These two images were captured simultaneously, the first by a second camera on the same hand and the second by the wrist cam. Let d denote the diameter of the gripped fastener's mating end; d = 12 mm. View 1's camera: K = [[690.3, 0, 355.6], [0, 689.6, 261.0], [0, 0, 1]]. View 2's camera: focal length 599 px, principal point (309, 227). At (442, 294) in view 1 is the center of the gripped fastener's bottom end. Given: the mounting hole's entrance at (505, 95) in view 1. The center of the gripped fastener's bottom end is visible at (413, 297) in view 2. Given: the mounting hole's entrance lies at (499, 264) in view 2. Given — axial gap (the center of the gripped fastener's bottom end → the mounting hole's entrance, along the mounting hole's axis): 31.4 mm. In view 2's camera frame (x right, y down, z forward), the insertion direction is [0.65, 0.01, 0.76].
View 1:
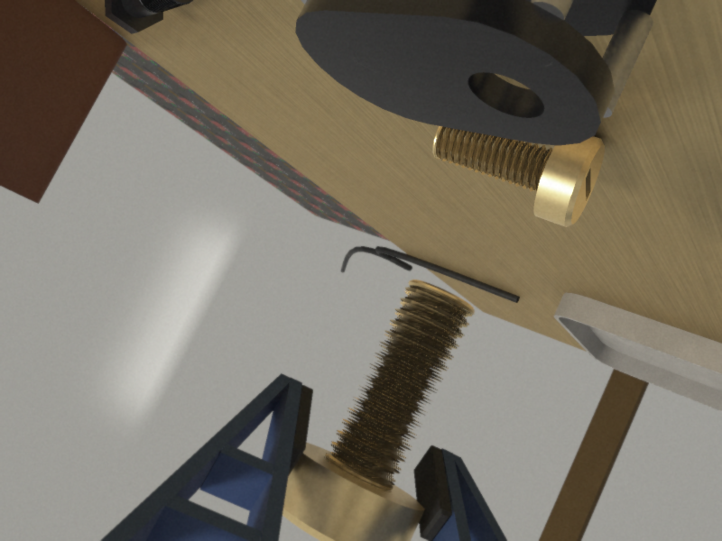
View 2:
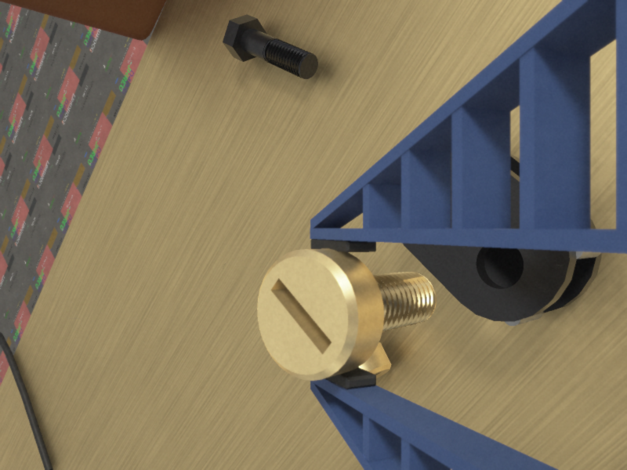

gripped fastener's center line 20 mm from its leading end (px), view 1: (388, 408)
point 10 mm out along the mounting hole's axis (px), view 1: (478, 152)
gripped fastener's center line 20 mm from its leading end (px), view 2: (364, 305)
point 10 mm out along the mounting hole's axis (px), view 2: (482, 265)
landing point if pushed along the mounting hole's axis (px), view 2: (475, 287)
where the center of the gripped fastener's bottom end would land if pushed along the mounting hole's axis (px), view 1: (522, 125)
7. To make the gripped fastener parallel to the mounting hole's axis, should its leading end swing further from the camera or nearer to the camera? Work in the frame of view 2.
nearer
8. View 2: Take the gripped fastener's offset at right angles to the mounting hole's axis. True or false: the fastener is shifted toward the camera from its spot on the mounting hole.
False
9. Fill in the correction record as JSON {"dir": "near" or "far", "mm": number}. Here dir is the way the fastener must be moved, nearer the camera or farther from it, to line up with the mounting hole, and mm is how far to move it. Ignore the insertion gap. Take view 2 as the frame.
{"dir": "near", "mm": 7.5}
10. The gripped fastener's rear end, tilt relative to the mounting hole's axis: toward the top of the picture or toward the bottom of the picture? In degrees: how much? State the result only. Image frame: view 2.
0°
